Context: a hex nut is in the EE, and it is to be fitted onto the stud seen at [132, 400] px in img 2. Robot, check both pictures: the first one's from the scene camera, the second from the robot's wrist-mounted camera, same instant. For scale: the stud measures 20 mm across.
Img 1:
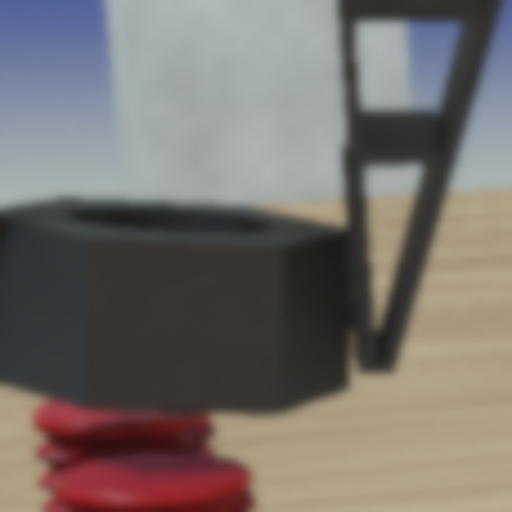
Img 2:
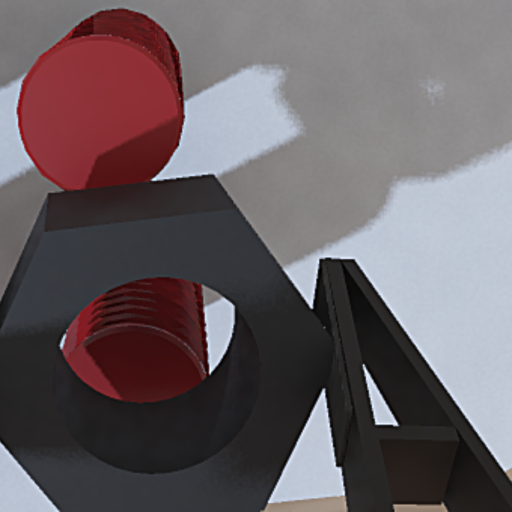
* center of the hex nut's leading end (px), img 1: [168, 385]
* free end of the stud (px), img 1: [154, 472]
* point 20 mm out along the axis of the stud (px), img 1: [135, 273]
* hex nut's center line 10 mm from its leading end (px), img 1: [169, 288]
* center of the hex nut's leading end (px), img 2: [146, 318]
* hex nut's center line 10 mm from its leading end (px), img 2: [152, 350]
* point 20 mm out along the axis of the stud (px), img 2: [124, 485]
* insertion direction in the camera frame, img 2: [-0.04, -0.20, 0.98]
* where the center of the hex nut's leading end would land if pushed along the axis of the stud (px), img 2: [147, 299]
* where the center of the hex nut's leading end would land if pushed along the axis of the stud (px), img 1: [174, 444]
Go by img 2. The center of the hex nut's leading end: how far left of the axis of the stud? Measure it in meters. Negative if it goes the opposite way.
-0.001
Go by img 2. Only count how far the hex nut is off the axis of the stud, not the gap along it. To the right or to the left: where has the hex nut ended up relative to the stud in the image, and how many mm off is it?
To the right, 1 mm
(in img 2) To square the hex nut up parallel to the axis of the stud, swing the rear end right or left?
left
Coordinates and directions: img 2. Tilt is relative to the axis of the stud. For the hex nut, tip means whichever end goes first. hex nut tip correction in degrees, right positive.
5
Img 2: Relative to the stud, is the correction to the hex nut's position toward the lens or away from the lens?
Away from the lens
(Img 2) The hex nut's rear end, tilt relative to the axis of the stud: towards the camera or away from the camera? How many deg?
2 degrees towards
